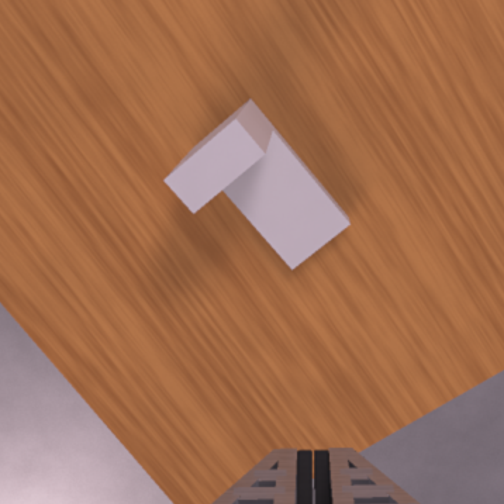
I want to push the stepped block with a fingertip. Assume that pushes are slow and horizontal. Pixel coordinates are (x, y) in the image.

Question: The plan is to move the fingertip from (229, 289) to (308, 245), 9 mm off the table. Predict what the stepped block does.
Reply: It slides, and turns counterclockwise by about 25° (seen from above).
